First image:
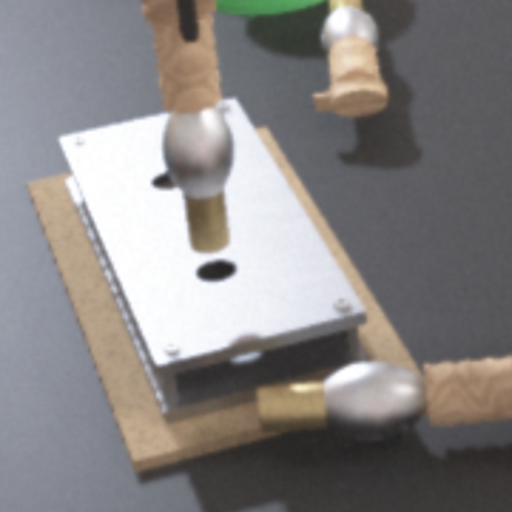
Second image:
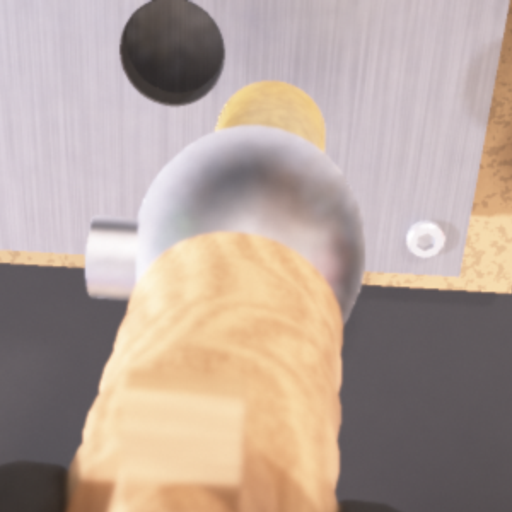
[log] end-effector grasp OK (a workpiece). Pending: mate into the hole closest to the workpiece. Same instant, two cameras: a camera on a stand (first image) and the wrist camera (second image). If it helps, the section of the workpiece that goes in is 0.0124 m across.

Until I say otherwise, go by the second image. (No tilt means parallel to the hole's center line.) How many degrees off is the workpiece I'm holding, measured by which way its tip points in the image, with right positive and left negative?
2°

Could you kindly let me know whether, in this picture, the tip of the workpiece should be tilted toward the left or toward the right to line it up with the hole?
The tip should be tilted toward the left.

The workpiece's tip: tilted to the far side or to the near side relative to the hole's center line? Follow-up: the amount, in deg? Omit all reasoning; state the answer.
1 degree to the far side

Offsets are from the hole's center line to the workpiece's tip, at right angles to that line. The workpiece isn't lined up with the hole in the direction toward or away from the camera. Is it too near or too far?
Too far
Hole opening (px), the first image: [216, 270]
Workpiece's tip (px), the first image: [210, 244]
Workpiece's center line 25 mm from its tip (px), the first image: [200, 167]
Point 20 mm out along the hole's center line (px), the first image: [208, 212]
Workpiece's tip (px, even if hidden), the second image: [271, 135]
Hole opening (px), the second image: [172, 53]
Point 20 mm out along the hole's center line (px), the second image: [155, 109]
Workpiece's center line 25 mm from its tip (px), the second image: [254, 225]
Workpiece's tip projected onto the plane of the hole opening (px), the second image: [274, 84]
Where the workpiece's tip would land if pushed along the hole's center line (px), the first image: [217, 294]
